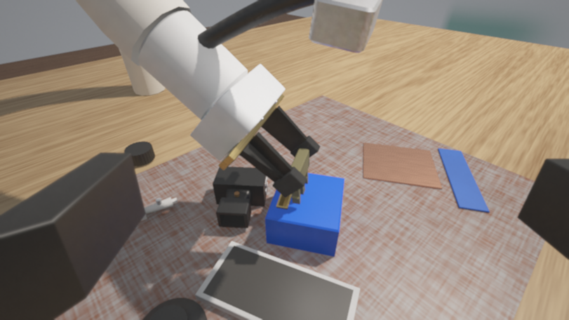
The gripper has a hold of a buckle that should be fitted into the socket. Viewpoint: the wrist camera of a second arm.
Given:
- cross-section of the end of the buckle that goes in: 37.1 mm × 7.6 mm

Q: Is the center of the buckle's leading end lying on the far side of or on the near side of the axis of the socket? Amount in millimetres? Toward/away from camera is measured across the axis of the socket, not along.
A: near side, 3.0 mm

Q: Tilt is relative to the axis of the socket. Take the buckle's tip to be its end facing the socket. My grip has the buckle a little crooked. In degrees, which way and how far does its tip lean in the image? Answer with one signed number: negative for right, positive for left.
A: -5°

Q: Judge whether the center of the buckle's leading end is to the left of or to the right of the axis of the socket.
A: right

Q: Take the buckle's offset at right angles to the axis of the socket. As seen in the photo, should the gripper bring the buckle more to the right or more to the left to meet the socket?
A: It should bring it more to the left.

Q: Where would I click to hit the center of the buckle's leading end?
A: (300, 192)

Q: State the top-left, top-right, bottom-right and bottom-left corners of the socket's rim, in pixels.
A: (286, 181), (293, 182), (286, 206), (278, 205)

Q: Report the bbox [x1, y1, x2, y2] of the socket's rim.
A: [278, 181, 293, 206]

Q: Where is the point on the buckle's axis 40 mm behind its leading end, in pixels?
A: (298, 161)

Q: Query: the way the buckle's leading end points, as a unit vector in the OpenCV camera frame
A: [0.09, 0.79, 0.61]

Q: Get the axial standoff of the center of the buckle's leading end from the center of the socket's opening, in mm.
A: 5.3 mm

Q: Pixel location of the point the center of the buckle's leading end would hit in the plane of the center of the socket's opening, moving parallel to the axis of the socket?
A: (300, 195)
